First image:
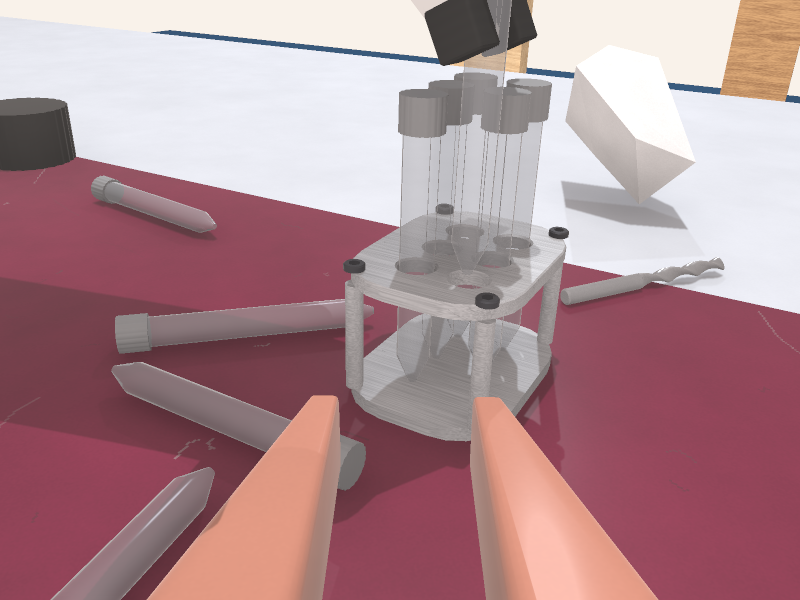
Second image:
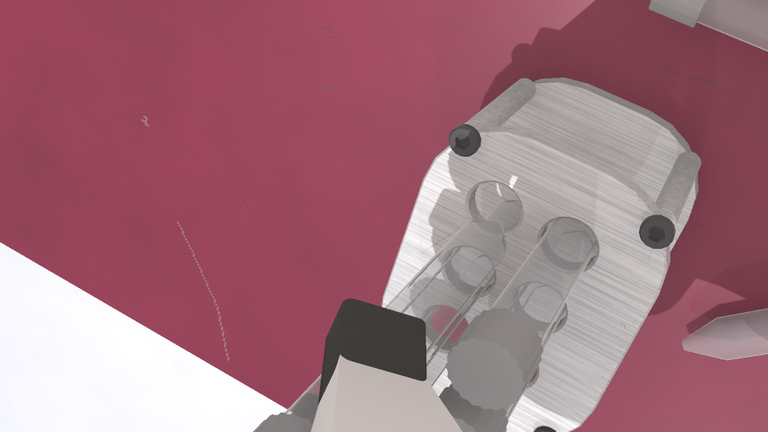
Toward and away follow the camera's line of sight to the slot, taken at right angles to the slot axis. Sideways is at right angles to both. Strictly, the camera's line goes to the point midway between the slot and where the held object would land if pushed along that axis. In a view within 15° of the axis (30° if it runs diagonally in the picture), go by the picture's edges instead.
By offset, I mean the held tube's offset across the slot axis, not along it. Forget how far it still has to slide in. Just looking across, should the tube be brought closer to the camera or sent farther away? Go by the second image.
closer

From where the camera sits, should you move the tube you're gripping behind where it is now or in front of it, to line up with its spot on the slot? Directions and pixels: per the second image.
In front

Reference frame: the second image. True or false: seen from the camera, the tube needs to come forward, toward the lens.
True

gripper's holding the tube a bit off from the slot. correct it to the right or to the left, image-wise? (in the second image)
to the left

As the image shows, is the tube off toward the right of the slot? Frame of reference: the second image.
Yes
